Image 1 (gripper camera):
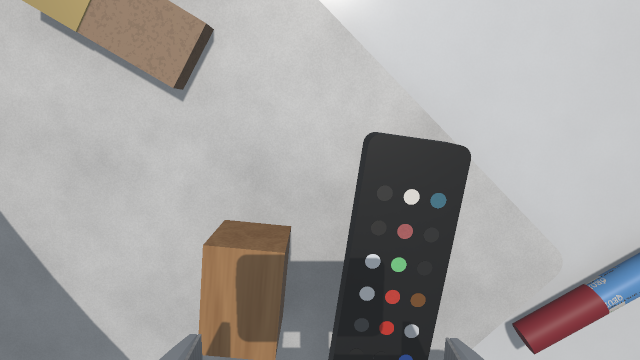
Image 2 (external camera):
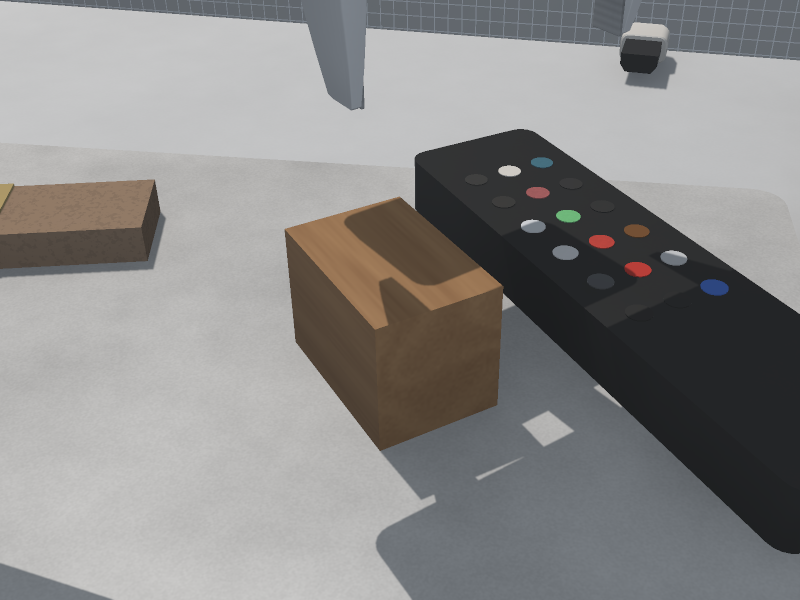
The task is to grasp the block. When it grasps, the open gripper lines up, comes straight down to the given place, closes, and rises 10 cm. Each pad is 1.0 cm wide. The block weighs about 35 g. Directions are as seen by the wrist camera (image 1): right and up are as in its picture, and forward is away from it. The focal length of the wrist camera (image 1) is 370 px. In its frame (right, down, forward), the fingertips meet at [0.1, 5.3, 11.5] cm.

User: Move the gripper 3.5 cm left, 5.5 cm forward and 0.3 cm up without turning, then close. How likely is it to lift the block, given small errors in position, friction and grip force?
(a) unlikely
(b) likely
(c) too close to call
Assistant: b
